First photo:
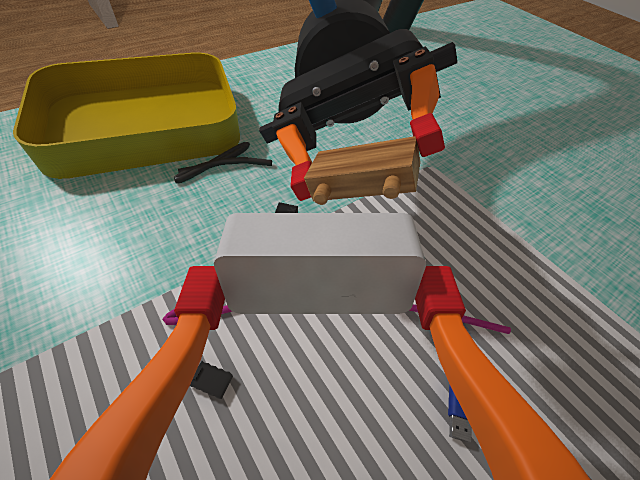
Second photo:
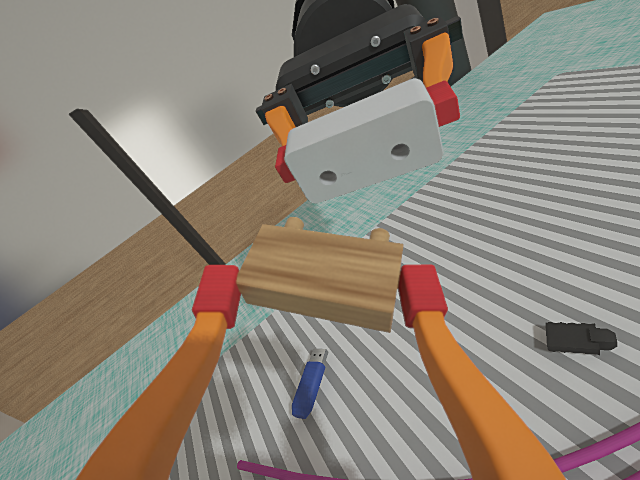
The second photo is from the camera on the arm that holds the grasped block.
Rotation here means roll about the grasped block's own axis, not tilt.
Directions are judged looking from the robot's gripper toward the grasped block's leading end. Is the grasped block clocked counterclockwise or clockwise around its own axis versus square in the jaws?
counterclockwise
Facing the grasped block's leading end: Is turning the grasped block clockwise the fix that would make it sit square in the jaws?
no
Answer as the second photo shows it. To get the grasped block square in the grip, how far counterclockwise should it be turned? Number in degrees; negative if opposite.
-6
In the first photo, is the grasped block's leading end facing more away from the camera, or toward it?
toward
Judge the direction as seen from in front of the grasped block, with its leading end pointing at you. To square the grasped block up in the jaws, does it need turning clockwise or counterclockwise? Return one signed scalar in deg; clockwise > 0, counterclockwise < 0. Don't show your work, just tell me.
-6
